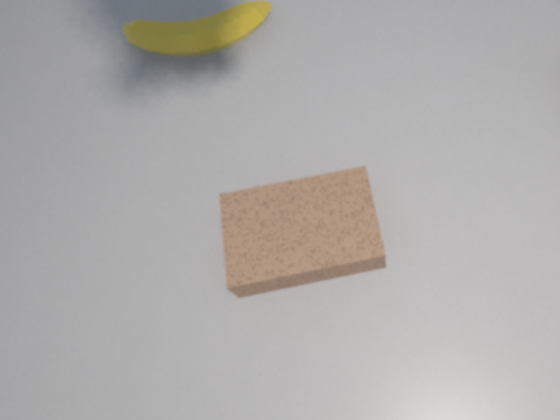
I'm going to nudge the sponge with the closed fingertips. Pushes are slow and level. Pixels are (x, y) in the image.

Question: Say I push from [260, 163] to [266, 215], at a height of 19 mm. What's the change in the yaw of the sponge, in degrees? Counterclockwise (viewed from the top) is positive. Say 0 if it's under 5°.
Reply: 21

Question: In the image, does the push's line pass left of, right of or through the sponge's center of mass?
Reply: Left of it

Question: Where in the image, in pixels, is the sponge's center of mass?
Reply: [303, 231]
